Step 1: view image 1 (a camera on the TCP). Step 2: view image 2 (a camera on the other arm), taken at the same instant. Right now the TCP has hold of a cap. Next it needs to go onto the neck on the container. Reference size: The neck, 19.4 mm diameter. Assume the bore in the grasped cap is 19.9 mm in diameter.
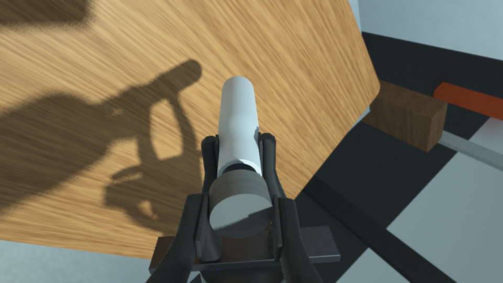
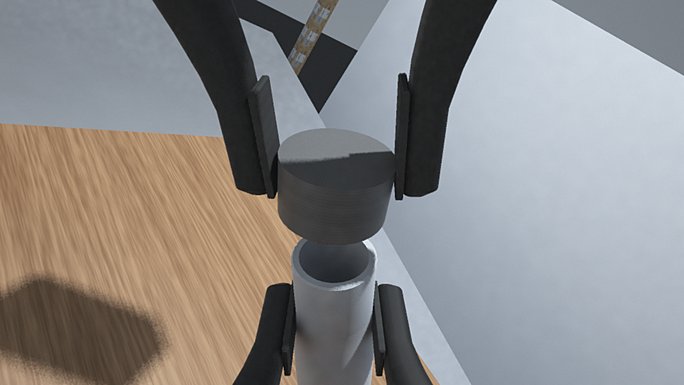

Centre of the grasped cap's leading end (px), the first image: (238, 191)
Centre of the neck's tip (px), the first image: (239, 177)
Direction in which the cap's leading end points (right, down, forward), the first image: [-0.15, -0.55, 0.82]
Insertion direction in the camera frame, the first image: [-0.05, -0.56, 0.83]
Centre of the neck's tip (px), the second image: (334, 255)
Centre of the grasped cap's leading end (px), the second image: (331, 208)
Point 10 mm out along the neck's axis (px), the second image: (334, 221)
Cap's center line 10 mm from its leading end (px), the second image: (336, 168)
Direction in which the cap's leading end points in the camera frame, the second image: [-0.11, 0.81, 0.58]
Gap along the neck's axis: 1.1 cm
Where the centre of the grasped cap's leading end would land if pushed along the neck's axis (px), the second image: (332, 246)
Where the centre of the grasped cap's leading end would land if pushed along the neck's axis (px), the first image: (238, 172)
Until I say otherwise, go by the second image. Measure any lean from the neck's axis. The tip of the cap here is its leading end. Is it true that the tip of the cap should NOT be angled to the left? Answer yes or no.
yes
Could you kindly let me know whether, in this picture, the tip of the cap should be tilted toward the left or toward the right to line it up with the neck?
The tip should be tilted toward the right.
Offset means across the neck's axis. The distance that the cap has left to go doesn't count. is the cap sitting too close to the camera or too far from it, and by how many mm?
too far from the camera, 3 mm
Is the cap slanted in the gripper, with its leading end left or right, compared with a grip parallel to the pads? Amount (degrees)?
9 deg left
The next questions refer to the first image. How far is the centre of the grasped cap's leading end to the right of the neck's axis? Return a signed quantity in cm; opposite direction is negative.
-0.1
